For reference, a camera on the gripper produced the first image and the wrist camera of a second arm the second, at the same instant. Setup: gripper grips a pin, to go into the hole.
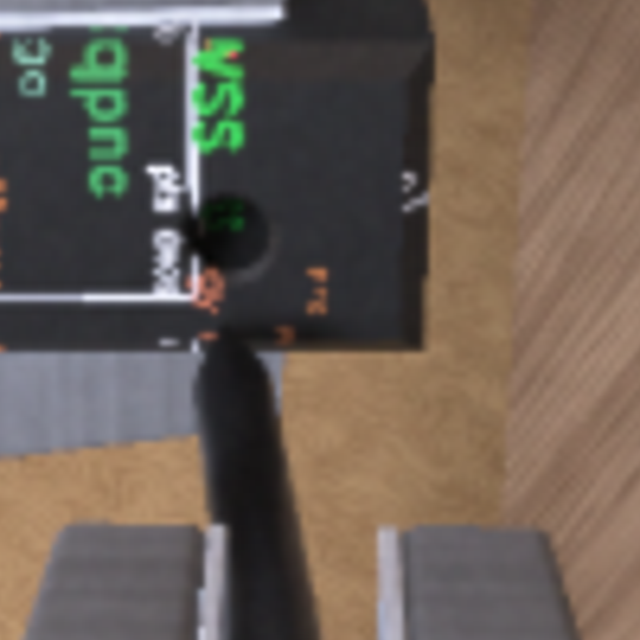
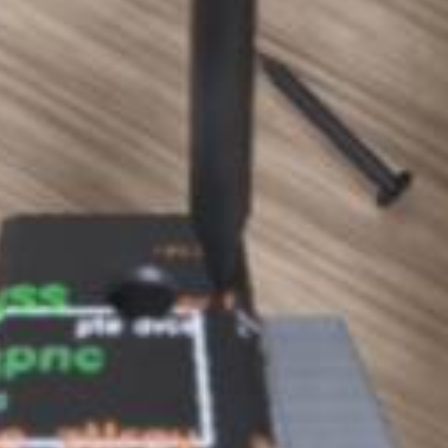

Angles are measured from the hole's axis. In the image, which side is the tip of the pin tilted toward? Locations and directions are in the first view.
Left
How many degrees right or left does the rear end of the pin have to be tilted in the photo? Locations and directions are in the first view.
5.3° left.
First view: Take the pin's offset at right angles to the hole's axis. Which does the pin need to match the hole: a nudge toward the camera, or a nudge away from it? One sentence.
It needs a nudge toward the camera.
